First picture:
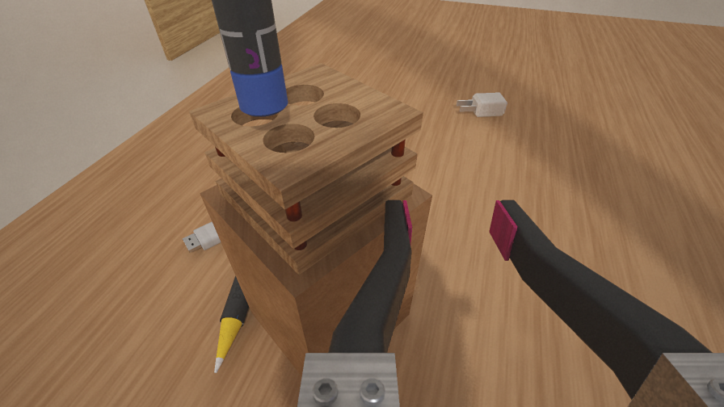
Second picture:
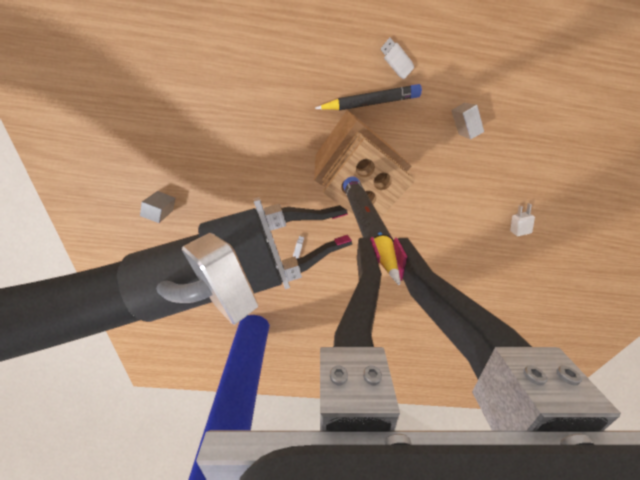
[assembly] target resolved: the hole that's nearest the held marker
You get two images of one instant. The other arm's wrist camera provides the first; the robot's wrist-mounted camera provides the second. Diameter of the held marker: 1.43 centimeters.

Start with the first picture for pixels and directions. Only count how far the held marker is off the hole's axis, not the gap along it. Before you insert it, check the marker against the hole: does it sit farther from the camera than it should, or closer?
Farther
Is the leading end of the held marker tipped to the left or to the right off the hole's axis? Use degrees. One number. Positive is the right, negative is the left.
0.1
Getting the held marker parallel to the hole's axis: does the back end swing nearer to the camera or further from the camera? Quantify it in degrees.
nearer, 3.2°
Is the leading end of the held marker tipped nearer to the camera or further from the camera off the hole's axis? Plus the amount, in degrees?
nearer, 3.2°
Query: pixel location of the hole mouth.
(288, 137)
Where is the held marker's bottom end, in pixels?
(264, 107)
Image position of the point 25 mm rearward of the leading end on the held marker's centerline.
(245, 16)
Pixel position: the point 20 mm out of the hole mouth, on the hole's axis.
(278, 77)
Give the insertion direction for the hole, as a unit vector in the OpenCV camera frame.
[0.00, 0.71, 0.70]
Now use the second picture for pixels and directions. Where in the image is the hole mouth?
(350, 186)
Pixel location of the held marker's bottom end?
(351, 184)
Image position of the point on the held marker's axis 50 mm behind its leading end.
(362, 207)
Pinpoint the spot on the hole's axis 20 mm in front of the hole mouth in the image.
(352, 195)
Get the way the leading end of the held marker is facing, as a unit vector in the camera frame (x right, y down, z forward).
[-0.05, -0.51, 0.86]
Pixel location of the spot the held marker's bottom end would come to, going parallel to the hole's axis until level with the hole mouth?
(350, 180)
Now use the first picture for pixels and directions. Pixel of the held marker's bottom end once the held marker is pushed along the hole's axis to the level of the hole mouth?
(270, 136)
